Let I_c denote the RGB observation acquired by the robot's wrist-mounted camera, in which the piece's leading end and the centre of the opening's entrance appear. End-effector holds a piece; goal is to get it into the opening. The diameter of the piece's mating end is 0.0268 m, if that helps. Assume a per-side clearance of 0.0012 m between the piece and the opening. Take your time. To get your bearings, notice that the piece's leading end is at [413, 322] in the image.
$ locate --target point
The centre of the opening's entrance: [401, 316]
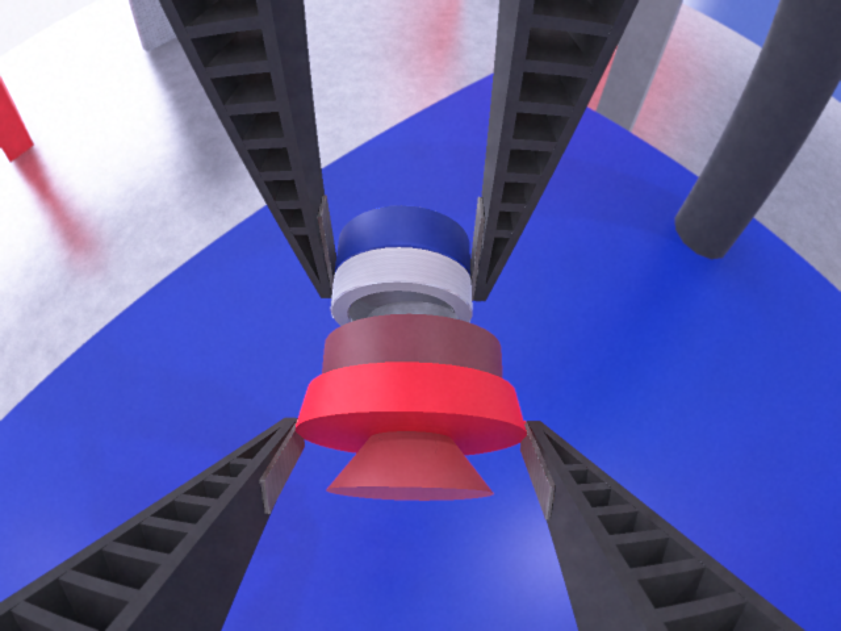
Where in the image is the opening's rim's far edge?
[401, 337]

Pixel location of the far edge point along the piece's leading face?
[412, 340]

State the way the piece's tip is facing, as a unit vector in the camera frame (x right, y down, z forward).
[0.01, -0.90, 0.44]

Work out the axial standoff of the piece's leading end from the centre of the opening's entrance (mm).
1.6

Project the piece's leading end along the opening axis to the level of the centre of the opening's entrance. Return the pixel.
[413, 317]

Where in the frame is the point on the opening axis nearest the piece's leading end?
[401, 322]

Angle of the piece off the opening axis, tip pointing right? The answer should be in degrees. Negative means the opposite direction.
0
